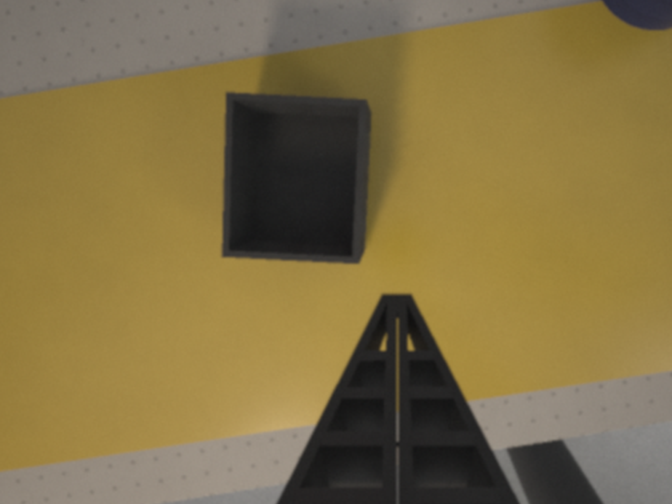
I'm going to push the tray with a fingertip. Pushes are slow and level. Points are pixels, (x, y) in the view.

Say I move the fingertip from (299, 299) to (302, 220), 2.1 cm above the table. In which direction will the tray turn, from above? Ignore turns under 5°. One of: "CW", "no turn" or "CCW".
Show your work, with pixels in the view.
In the view, it goes mostly up.
The center of mass is at (304, 179).
The push's line passes through the center of mass.
Pushing up, through the center of mass, slides it with almost no turn.
Answer: no turn
